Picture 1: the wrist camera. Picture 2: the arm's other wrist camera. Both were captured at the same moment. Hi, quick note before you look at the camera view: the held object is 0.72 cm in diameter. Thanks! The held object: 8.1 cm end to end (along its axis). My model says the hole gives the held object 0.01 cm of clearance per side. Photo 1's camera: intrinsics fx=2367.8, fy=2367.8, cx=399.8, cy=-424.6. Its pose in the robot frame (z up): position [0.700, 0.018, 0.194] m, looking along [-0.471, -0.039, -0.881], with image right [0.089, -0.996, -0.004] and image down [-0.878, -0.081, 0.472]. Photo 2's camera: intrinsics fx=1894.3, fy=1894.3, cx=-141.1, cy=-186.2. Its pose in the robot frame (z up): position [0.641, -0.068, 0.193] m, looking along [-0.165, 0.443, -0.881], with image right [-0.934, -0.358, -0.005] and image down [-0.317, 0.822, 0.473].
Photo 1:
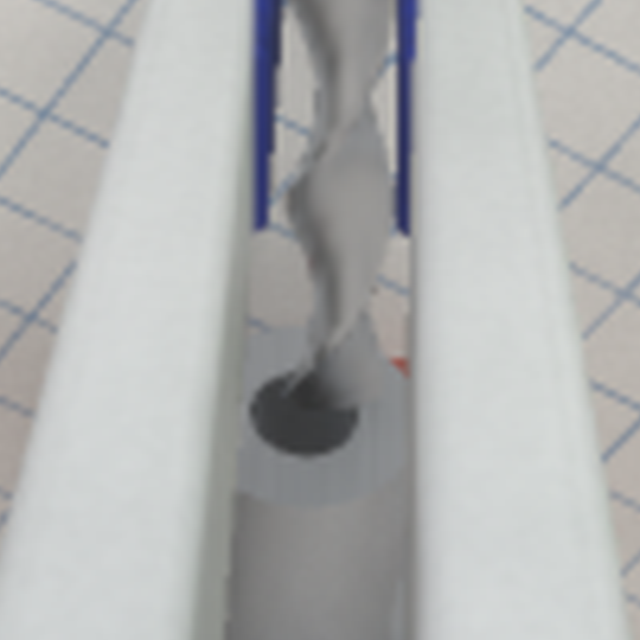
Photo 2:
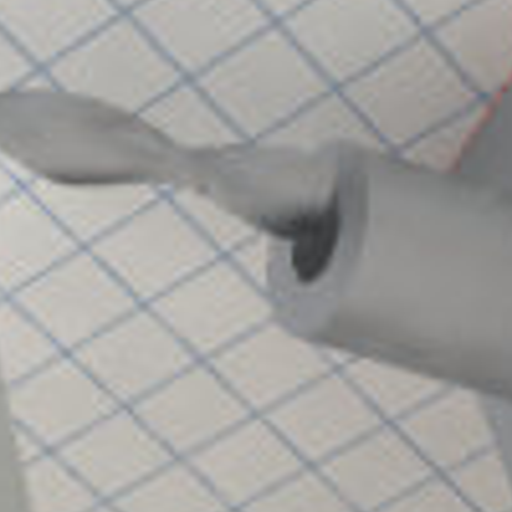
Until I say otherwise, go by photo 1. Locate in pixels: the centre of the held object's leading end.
(335, 391)
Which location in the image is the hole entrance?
(304, 413)
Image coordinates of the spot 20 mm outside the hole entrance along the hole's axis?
(325, 194)
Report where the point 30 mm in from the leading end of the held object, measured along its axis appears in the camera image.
(340, 53)
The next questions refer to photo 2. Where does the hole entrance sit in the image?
(315, 236)
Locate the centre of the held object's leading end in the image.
(318, 201)
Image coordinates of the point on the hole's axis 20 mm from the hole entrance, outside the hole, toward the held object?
(85, 164)
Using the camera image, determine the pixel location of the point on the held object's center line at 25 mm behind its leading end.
(22, 126)
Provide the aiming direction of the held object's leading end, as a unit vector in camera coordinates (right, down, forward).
[0.96, 0.26, 0.14]
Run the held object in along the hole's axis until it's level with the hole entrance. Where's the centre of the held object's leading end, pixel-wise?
(323, 203)
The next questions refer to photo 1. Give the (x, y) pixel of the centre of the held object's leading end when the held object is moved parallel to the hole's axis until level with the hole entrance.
(334, 395)
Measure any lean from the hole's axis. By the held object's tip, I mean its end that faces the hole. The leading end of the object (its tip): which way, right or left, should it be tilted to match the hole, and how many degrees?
Left, 4°
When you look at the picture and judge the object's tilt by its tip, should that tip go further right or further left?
The tip should go further left.
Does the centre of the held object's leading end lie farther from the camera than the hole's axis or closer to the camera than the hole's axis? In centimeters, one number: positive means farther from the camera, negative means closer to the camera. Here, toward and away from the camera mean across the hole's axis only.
0.18
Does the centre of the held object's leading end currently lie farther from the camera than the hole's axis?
Yes
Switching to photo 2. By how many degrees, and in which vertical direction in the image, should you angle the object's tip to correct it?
3° down
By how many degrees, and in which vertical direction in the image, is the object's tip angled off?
3° up
